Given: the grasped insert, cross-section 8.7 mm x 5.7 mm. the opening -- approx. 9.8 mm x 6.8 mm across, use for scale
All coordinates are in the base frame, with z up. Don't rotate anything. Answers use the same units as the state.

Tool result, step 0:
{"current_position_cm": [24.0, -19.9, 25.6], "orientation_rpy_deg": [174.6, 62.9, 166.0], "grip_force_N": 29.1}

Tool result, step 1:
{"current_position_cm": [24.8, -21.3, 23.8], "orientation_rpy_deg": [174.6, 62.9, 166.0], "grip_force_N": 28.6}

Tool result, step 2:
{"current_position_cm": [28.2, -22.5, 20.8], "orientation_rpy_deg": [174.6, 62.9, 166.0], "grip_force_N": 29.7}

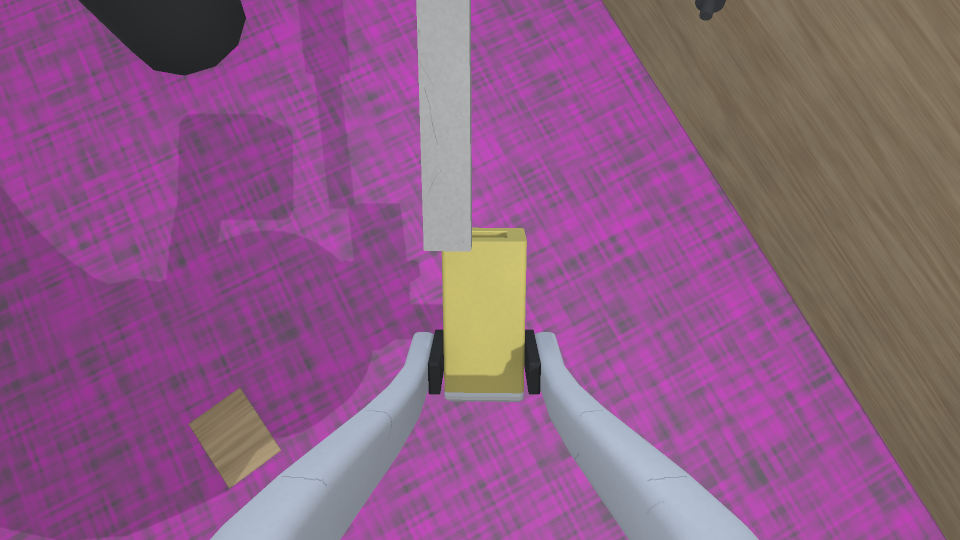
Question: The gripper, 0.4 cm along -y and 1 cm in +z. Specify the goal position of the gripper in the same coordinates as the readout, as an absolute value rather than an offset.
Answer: [28.2, -22.9, 21.8]
